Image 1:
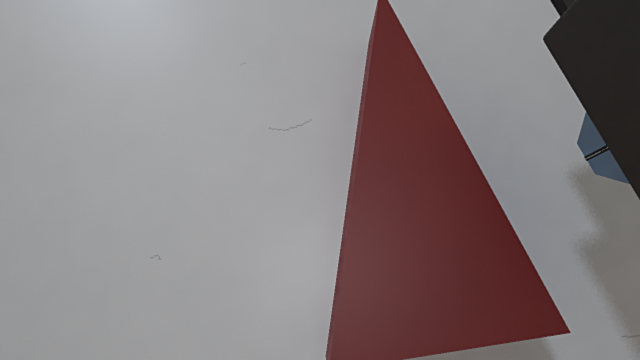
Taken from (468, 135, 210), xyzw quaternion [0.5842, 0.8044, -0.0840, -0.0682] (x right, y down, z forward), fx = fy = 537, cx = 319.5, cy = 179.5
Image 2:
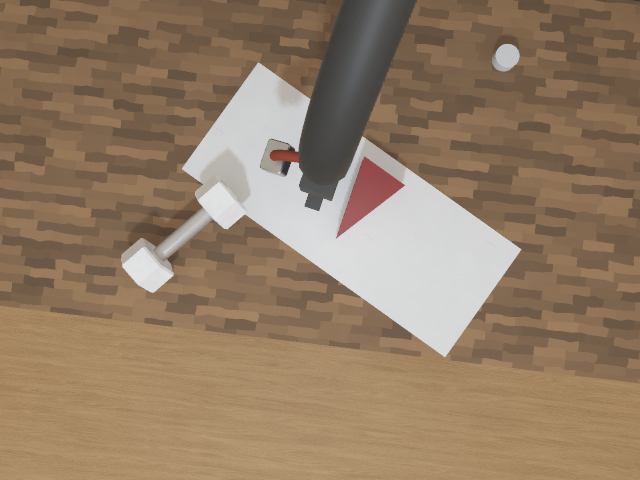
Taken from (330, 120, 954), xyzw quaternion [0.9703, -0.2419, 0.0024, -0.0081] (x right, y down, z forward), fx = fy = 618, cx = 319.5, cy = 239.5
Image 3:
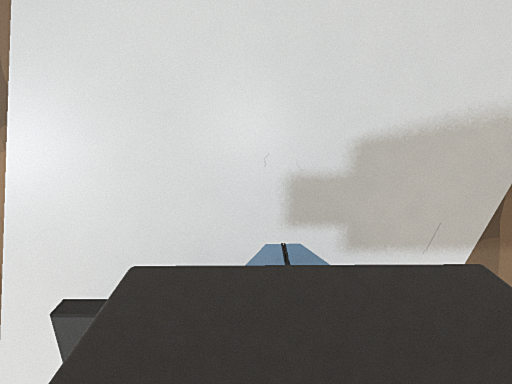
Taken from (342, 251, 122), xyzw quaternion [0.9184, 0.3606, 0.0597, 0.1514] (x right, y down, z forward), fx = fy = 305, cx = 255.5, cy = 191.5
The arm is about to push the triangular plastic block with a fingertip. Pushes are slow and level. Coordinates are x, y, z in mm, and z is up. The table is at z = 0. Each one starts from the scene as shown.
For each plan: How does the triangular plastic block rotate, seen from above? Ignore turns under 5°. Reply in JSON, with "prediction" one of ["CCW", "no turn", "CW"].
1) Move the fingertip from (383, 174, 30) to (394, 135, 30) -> {"prediction": "CCW"}
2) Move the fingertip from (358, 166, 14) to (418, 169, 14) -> {"prediction": "no turn"}
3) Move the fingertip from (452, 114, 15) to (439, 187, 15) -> {"prediction": "CCW"}
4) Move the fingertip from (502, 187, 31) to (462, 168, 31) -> {"prediction": "no turn"}
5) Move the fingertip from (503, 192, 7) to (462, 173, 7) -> {"prediction": "no turn"}
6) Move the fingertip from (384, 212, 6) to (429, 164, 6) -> {"prediction": "no turn"}
